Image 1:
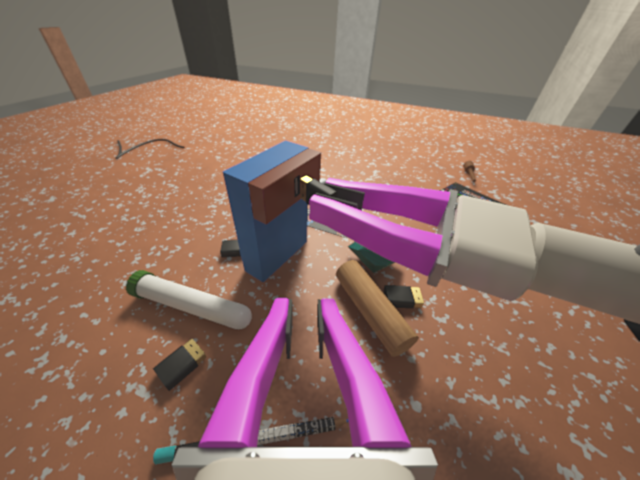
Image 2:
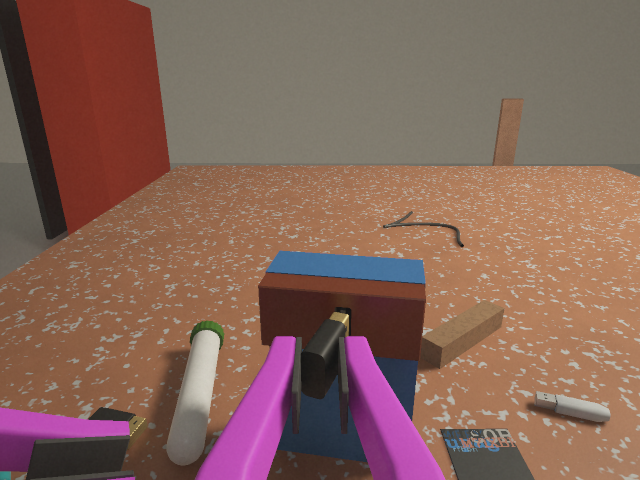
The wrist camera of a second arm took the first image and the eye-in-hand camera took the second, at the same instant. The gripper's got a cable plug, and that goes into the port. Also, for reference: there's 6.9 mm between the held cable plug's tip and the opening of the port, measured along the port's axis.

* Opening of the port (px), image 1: (297, 186)
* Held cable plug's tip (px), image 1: (303, 187)
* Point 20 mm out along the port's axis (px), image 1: (316, 193)
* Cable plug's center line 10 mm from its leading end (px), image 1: (311, 192)
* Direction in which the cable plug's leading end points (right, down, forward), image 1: [-0.67, -0.50, 0.55]
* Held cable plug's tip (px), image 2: (340, 331)
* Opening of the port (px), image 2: (342, 325)
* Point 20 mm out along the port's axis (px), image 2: (337, 350)
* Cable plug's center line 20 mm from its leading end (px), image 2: (325, 355)
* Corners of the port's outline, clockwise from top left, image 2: (334, 306), (351, 308), (350, 343), (334, 342)
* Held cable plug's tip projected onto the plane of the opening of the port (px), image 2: (342, 323)
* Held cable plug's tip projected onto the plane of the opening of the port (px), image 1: (297, 185)

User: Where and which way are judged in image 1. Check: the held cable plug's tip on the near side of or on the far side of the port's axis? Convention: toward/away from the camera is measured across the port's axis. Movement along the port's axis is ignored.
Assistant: Near side

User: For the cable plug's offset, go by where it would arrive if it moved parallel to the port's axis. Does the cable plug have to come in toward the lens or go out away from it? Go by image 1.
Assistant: out

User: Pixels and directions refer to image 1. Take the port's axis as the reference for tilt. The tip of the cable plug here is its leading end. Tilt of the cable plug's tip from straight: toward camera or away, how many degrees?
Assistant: Away, 10°

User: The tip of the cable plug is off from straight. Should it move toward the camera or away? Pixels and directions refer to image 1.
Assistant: toward

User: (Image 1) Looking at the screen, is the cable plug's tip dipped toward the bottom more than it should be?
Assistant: No

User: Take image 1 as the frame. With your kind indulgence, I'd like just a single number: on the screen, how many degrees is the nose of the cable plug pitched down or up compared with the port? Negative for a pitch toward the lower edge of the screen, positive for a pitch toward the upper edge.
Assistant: +7°

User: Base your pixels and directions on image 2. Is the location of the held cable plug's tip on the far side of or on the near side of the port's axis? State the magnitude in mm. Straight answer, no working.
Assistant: 1 mm to the near side

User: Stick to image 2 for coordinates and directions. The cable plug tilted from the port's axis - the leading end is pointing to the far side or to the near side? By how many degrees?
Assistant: 2° to the near side
